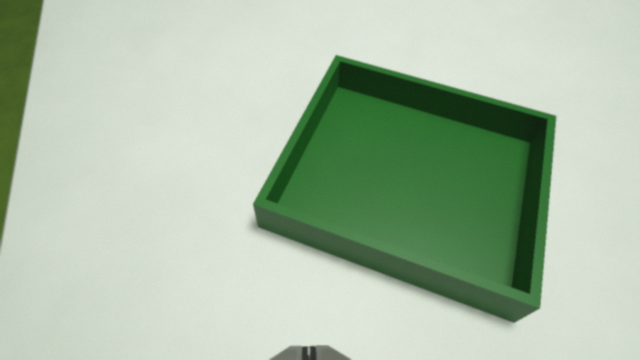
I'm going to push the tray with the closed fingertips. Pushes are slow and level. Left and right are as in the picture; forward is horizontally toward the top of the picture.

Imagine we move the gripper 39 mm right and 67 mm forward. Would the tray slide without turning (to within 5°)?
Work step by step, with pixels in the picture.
The push goes from [308, 350] to [398, 190].
In the picture, it goes mostly up.
The center of mass is at [410, 174]. Projected to the push's height, it's at [414, 163].
The push's line passes through the center of mass.
Pushing up, through the center of mass, slides it with almost no turn.
Answer: Yes.
